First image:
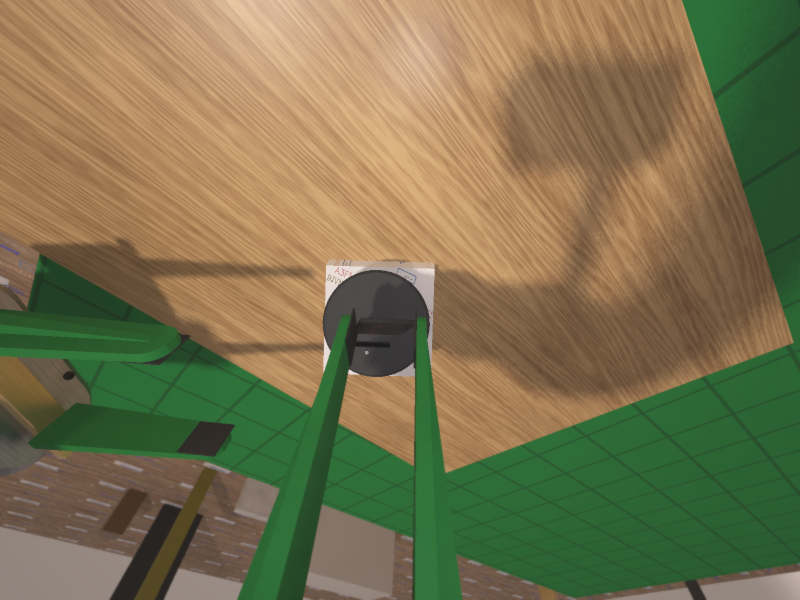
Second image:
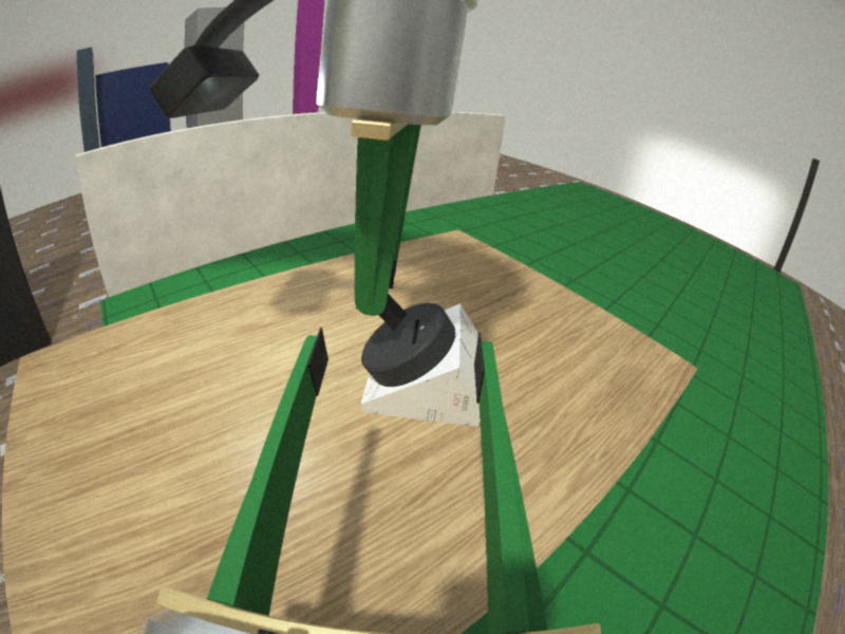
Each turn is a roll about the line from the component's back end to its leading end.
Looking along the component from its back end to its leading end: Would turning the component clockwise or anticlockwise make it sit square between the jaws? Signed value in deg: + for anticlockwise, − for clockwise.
-2

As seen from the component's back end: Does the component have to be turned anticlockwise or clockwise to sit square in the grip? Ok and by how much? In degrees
clockwise, 2°

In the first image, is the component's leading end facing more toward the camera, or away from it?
away
